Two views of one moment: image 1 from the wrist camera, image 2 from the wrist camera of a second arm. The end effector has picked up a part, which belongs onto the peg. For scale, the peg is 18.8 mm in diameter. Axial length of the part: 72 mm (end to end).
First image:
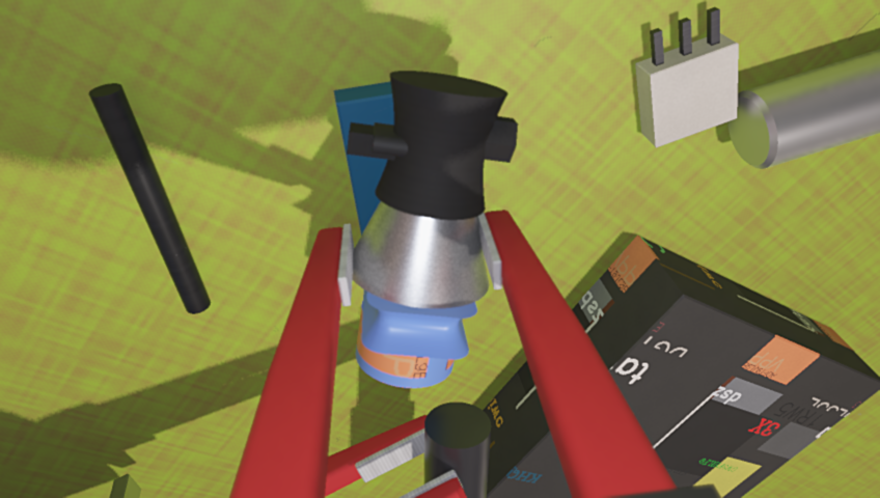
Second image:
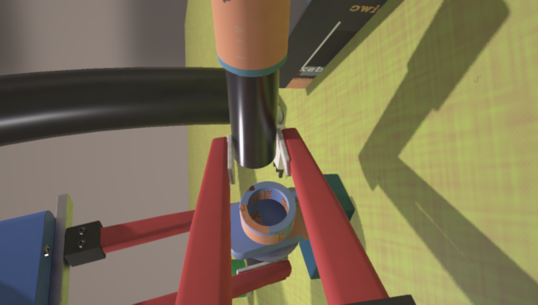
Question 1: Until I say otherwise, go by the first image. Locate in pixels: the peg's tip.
(457,424)
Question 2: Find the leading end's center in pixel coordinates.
(404,358)
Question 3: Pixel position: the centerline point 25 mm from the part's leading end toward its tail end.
(418,274)
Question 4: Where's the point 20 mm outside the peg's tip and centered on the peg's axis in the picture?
(459,366)
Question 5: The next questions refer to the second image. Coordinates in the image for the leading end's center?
(268,206)
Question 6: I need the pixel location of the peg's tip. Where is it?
(254,152)
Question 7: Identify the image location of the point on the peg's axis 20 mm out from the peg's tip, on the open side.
(255,179)
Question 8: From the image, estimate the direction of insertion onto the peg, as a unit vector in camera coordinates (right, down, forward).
[0.01, -0.66, -0.75]
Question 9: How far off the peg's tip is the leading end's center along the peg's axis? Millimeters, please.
22 mm
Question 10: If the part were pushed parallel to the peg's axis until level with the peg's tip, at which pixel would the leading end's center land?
(268,176)
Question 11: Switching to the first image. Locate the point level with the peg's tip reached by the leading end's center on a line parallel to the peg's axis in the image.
(405,422)
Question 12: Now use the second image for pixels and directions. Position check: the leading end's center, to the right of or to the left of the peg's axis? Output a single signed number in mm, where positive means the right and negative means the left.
6
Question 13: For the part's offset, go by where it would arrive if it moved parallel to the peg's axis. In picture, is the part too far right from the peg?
Yes
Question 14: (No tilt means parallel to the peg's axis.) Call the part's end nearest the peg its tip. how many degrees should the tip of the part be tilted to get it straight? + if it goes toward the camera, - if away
-9°
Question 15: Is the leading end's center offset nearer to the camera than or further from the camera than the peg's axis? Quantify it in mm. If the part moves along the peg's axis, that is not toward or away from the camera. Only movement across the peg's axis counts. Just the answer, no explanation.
13 mm nearer
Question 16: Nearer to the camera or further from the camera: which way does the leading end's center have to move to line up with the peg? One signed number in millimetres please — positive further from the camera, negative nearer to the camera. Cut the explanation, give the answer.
13
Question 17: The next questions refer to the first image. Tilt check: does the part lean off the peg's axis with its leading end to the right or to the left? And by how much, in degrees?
8° left
